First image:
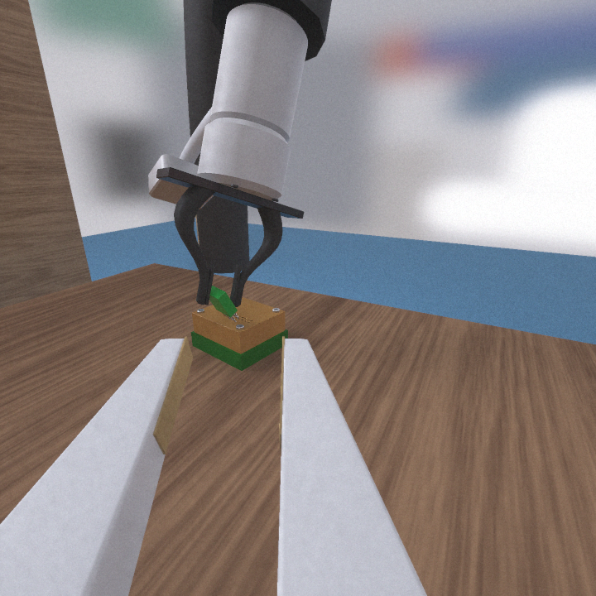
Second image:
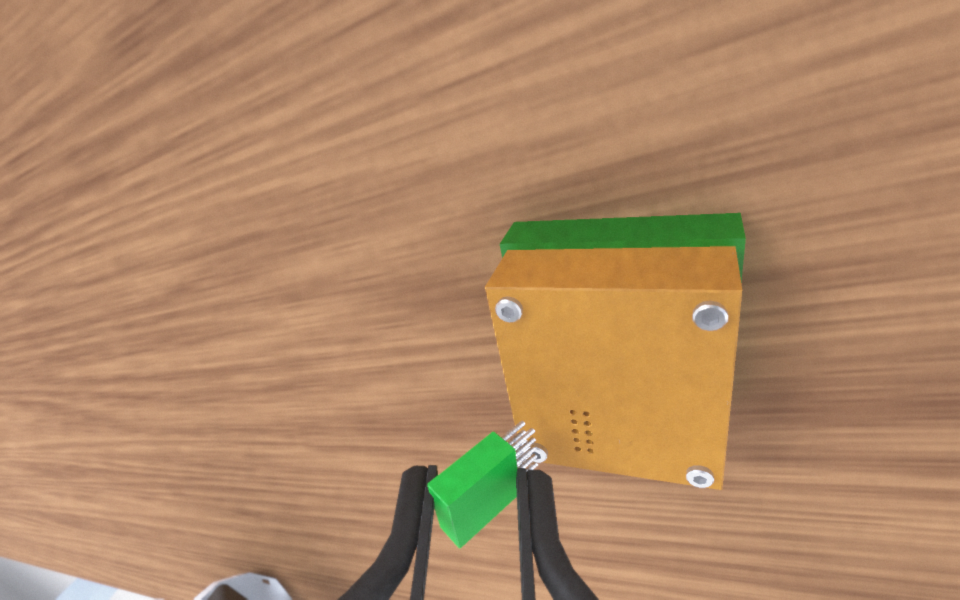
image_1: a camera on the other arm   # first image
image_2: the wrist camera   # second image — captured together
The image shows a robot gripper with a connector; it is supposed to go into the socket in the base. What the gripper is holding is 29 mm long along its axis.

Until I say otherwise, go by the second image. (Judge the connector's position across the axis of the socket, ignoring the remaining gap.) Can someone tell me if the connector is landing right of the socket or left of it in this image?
It's landing left of it.
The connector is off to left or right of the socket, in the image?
Left
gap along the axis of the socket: 6.4 mm
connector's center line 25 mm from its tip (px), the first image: (217,295)
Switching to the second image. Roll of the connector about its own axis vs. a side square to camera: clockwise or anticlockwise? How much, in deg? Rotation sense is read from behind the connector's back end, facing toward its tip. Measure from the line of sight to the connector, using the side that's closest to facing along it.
anticlockwise, 30°
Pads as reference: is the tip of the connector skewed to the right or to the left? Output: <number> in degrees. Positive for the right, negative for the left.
47
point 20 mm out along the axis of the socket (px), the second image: (567,496)
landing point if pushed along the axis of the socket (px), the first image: (232,324)
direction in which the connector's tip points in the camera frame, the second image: [0.75, -0.46, 0.48]
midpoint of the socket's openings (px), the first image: (244,319)
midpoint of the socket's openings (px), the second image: (581,432)
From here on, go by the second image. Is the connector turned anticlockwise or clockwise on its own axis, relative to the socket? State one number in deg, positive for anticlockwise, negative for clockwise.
-6
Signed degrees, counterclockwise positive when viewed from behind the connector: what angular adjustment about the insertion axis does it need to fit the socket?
+6
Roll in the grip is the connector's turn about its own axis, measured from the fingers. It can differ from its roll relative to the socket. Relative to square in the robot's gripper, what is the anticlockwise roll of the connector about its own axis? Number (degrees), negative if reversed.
12
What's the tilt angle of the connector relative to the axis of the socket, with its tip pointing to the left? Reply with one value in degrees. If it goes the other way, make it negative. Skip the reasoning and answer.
-28
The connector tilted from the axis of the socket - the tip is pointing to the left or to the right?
right
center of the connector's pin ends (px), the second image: (529,443)
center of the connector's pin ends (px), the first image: (231,316)
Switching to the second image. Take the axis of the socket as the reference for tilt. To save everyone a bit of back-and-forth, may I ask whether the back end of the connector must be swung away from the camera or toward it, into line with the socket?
Toward
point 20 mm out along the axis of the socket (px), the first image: (242,296)
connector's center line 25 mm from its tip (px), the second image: (457,505)
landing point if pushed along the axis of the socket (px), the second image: (535,425)
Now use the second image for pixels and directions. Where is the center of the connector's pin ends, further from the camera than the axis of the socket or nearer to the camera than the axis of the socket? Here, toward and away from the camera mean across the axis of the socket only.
further
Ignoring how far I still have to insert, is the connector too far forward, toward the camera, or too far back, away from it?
It's too far back.
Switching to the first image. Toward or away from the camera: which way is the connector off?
Toward the camera
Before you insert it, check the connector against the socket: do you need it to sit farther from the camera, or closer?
Farther
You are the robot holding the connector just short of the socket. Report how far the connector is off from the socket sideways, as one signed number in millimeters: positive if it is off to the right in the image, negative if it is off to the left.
-9.9 mm
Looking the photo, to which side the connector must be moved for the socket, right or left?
Right
